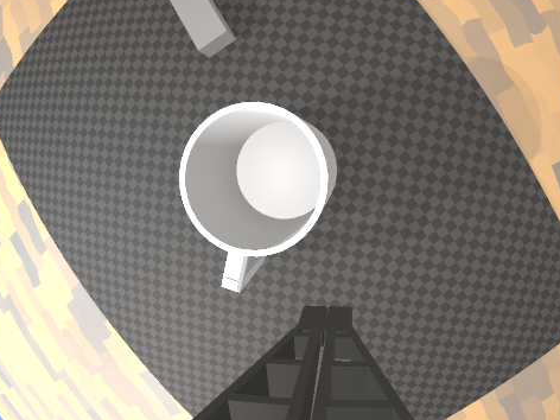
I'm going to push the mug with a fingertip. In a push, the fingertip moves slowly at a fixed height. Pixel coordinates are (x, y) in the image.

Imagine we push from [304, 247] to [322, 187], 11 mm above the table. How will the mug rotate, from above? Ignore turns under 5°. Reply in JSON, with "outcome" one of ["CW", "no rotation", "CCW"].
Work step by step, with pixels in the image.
In the image, it goes mostly up.
The center of mass is at [270, 182]. Projected to the push's height, it's at [279, 179].
The push's line passes right of the center of mass.
Pushing up, right of the center of mass, turns it counterclockwise.
Answer: {"outcome": "CCW"}
